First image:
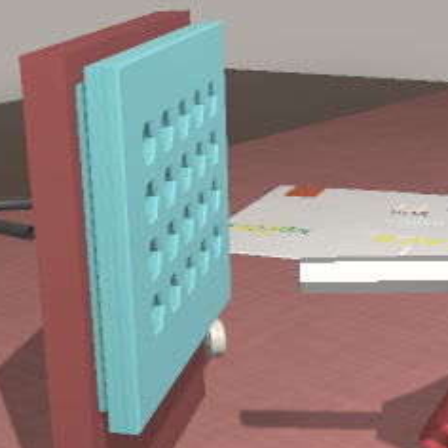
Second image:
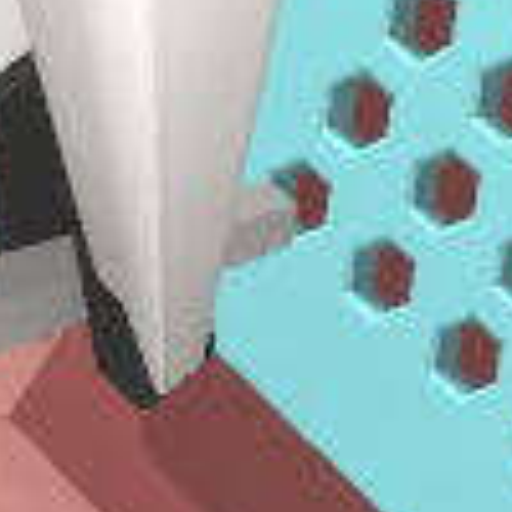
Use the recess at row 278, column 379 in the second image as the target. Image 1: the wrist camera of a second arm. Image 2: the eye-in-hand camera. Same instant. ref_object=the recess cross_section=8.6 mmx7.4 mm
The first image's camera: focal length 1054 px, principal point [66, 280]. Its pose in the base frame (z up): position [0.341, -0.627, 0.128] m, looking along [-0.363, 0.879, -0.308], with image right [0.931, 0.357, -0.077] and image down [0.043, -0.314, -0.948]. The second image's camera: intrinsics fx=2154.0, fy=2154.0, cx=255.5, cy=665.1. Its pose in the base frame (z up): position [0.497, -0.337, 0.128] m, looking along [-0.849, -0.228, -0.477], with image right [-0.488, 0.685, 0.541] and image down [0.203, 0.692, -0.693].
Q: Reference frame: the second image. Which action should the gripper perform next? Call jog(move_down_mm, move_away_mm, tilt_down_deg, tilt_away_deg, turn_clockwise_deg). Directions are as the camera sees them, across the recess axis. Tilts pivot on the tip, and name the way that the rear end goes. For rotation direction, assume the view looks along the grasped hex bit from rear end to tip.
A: jog(7.2, 1.7, -6, 7, 0)
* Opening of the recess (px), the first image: [175, 292]
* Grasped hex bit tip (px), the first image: [298, 275]
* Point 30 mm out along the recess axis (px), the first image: [311, 298]
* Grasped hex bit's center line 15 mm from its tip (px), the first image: [373, 274]
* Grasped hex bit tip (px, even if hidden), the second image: [265, 218]
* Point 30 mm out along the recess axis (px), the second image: [246, 293]
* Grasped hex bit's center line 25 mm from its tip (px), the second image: [160, 252]
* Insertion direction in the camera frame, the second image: [0.49, -0.20, 0.85]
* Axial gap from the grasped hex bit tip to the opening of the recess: 28.0 mm
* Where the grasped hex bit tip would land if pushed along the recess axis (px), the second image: [388, 211]
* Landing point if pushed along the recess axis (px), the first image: [169, 270]
